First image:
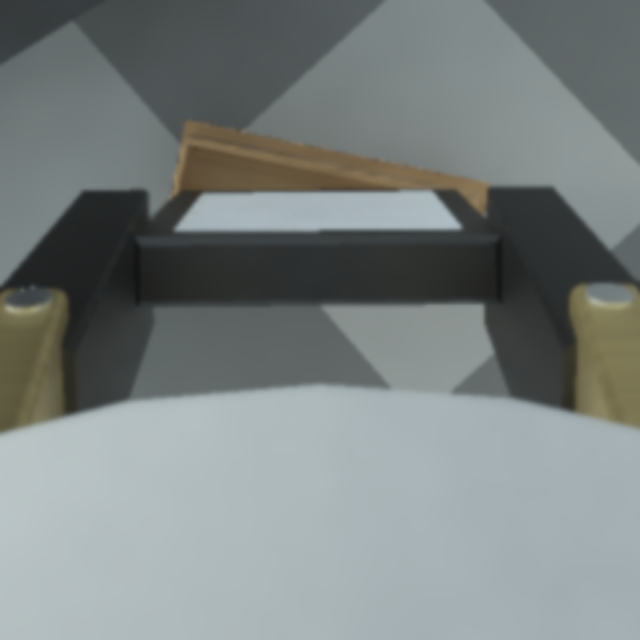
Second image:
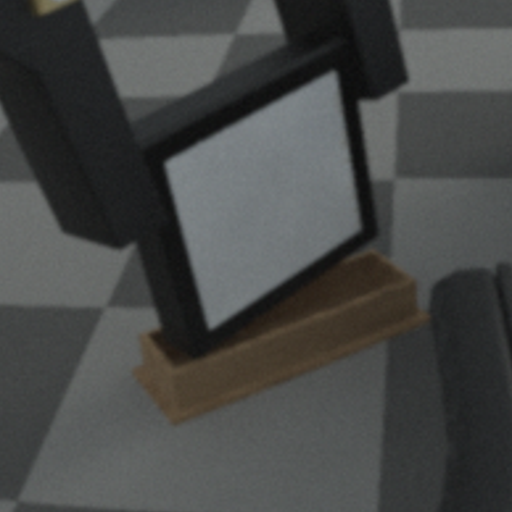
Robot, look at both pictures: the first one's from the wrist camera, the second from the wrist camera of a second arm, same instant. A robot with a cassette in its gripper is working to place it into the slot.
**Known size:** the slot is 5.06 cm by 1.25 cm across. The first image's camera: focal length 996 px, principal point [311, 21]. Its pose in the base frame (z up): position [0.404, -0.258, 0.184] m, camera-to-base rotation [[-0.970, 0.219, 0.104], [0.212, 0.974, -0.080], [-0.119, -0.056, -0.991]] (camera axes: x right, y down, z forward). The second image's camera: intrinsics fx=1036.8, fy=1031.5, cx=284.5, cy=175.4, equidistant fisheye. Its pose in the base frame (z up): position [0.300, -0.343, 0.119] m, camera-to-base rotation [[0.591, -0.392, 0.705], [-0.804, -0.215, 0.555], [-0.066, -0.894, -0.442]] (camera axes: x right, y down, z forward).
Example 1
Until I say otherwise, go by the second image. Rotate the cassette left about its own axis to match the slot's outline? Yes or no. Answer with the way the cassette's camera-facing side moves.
Yes
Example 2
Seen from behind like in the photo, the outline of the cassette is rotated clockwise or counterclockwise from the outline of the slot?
counterclockwise
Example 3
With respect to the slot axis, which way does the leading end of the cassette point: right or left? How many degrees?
6.1° right
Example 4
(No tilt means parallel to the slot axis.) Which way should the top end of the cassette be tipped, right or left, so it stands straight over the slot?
It should be tipped right.
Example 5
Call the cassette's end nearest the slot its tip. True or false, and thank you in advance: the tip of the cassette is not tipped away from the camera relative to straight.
False
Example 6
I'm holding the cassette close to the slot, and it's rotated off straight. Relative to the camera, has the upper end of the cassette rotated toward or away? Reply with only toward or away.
toward
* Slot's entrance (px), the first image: [319, 208]
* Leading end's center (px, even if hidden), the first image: [317, 214]
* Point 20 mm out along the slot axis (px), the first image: [305, 225]
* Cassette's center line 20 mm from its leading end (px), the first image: [317, 236]
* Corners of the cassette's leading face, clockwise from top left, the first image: [185, 195], [449, 192], [450, 234], [185, 236]
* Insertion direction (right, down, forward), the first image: [0.12, 0.06, 0.99]
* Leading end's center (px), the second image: [277, 290]
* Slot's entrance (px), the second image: [281, 306]
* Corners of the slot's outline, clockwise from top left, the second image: [146, 334], [372, 252], [408, 278], [175, 367]
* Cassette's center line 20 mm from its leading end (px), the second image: [258, 201]
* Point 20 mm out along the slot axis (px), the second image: [273, 214]
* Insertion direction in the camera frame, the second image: [0.07, 0.89, 0.44]
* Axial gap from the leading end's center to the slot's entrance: 3.3 mm
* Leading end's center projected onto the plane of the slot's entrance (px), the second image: [278, 305]
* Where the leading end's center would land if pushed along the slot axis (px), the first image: [319, 212]
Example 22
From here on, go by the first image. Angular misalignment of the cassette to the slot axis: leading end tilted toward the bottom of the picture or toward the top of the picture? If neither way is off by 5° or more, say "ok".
ok
